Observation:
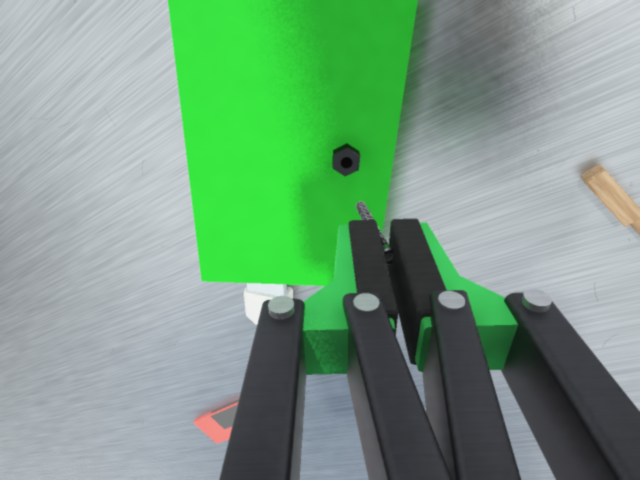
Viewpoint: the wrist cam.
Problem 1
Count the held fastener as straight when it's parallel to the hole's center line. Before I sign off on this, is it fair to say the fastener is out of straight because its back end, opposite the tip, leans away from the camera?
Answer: Yes
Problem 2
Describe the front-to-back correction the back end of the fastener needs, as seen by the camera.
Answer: Leaning toward the camera
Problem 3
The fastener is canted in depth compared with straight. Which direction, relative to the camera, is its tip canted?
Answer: Toward the camera
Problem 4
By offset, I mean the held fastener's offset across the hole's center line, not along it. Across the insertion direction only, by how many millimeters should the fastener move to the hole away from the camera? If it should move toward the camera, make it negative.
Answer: -5 mm
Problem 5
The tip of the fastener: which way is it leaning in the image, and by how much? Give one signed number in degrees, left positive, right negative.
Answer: 9°
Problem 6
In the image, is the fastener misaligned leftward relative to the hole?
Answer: No
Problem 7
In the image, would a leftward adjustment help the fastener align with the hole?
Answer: Yes
